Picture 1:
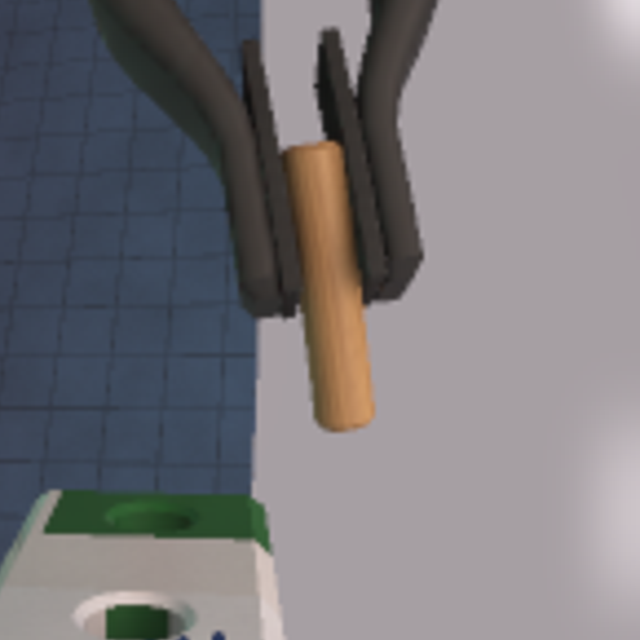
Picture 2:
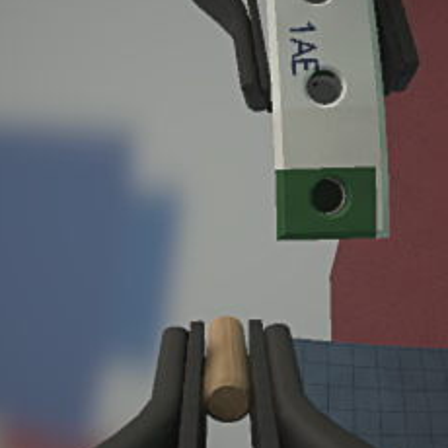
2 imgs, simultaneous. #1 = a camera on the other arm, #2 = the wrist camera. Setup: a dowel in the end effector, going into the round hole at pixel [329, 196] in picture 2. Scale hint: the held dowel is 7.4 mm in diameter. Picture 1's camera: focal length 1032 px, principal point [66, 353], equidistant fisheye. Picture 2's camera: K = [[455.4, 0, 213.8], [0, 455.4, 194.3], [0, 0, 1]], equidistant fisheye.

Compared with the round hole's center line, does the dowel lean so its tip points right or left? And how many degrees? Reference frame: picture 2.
9 deg left

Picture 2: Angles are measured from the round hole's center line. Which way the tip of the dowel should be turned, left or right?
It should be turned to the right.

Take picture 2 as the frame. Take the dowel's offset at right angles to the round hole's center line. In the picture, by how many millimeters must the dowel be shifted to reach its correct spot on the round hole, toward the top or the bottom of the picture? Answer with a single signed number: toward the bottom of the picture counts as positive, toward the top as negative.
-28.0 mm
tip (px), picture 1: [345, 425]
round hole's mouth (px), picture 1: [153, 516]
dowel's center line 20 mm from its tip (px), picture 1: [325, 259]
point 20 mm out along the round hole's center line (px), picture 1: [155, 305]
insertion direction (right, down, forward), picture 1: [0.01, 0.98, 0.18]
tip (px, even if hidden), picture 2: [226, 331]
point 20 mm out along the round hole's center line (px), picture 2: [339, 197]
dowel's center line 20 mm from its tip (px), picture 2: [227, 367]
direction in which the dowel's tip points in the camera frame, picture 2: [0.02, -0.01, 1.00]
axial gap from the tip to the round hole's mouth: 2.4 mm
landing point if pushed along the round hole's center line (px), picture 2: [228, 328]
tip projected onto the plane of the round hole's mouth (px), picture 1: [344, 445]

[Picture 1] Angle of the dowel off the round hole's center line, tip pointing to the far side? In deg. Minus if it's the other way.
0

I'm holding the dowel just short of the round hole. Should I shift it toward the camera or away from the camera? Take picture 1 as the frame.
I should shift it toward the camera.

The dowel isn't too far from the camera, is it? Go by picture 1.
Yes, it is.
